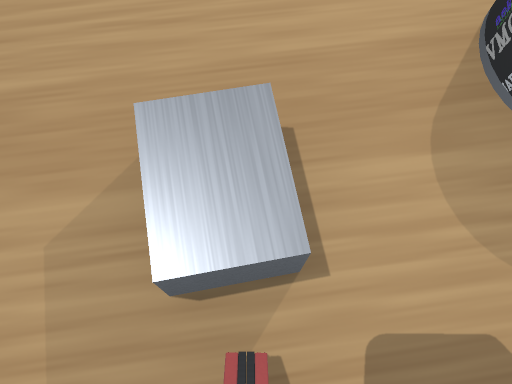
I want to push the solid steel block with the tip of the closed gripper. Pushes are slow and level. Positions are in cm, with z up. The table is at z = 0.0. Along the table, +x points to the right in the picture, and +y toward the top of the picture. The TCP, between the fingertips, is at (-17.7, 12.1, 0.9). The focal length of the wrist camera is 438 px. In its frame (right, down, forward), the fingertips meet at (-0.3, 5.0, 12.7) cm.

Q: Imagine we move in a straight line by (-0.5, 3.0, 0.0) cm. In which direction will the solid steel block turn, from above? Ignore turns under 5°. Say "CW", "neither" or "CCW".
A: neither

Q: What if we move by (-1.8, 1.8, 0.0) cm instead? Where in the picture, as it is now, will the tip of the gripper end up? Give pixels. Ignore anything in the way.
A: (186, 302)
